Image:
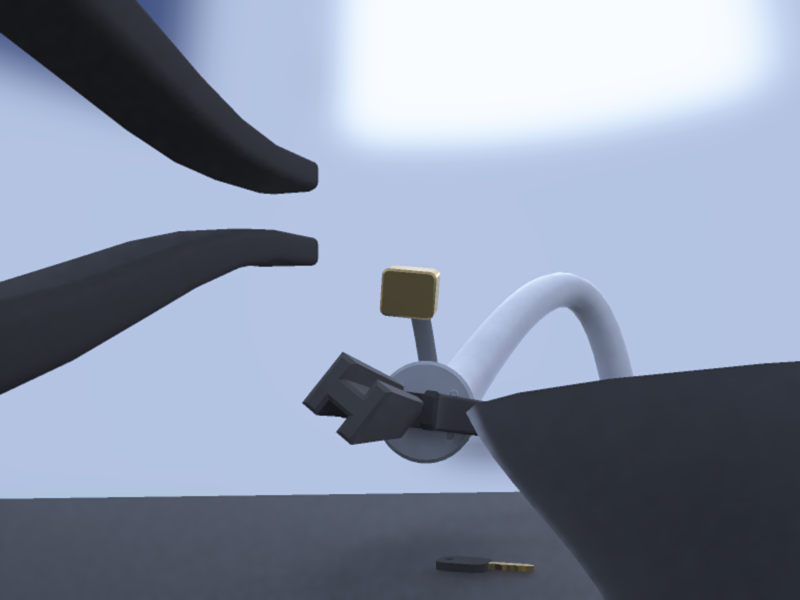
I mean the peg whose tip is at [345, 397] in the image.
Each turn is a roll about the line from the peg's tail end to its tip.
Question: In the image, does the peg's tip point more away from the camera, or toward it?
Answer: toward
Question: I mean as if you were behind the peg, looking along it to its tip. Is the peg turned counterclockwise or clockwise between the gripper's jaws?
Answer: counterclockwise
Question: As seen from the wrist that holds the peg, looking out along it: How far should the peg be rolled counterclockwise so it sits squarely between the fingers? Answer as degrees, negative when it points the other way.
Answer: -31.4
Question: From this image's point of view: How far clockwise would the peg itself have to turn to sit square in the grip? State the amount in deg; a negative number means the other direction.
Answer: -31.4
